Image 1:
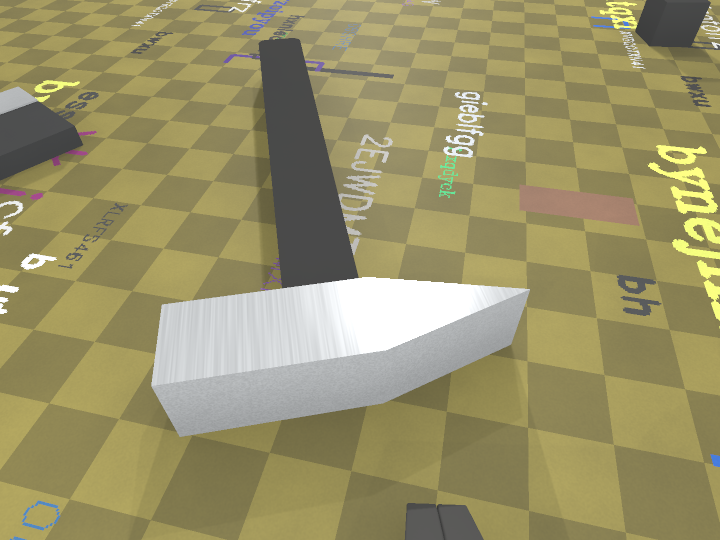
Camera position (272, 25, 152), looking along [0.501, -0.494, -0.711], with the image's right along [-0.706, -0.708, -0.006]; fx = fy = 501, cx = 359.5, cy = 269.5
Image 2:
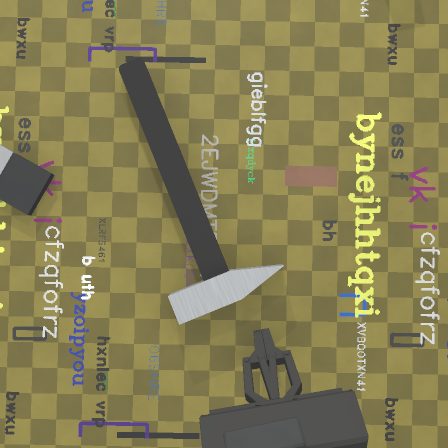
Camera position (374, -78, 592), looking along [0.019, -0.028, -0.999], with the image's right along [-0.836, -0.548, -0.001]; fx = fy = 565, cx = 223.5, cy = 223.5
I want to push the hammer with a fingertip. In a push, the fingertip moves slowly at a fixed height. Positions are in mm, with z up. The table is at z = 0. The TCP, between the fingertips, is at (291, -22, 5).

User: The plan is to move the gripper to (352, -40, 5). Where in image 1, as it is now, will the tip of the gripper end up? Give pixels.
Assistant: (333, 356)

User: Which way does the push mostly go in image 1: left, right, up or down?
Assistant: up

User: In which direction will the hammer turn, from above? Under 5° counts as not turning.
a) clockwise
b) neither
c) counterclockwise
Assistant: b

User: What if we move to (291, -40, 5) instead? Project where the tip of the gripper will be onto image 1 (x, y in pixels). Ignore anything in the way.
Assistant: (475, 479)

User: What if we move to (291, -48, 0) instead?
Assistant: (488, 467)
